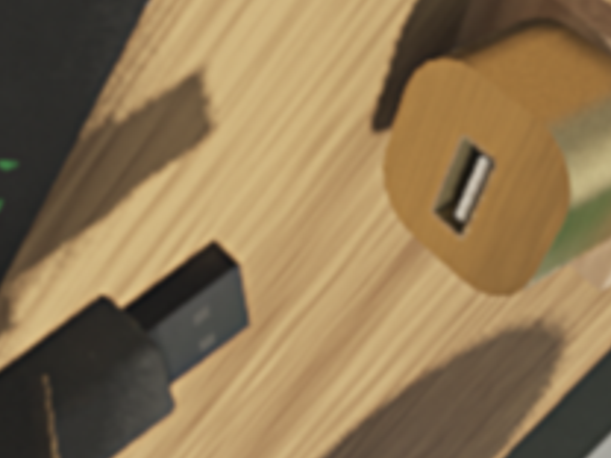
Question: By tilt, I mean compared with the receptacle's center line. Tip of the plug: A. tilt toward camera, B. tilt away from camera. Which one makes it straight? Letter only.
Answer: B
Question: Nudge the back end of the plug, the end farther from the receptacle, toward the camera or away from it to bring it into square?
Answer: Toward the camera
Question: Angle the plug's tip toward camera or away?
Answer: away
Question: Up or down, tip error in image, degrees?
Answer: Up 10°
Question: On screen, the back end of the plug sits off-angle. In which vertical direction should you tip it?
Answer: Up
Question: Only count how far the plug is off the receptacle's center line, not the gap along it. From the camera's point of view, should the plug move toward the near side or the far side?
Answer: Toward the far side.
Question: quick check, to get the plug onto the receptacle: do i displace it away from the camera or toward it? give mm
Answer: away from the camera, 6.0 mm
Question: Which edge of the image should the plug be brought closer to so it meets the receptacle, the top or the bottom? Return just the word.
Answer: bottom
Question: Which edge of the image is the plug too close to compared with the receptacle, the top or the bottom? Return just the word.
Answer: top
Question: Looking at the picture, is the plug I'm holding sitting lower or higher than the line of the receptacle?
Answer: higher
